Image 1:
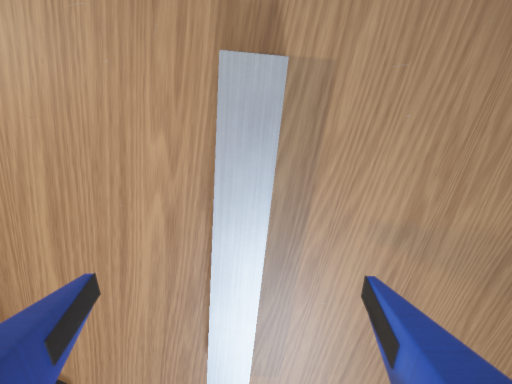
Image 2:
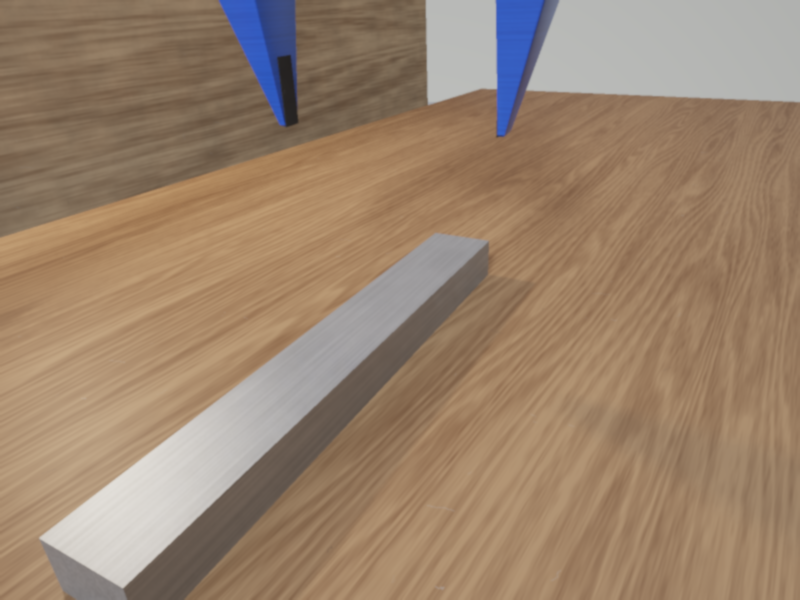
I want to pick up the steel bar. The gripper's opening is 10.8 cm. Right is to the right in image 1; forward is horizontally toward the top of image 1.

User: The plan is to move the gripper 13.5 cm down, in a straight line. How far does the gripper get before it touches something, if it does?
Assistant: About 11.0 cm

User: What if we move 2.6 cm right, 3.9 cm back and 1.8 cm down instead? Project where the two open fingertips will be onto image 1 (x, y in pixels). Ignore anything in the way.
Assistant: (181, 320) and (393, 322)

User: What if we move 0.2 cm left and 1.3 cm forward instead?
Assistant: (87, 257) and (363, 260)

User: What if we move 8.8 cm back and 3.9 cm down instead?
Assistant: (155, 350) and (324, 352)

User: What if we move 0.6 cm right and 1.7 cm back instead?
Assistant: (121, 315) and (371, 317)

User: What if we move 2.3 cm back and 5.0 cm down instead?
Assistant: (146, 256) and (330, 258)

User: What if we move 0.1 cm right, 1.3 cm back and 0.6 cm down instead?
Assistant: (114, 297) and (357, 299)

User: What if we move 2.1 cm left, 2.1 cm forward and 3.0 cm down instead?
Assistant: (72, 204) and (303, 206)
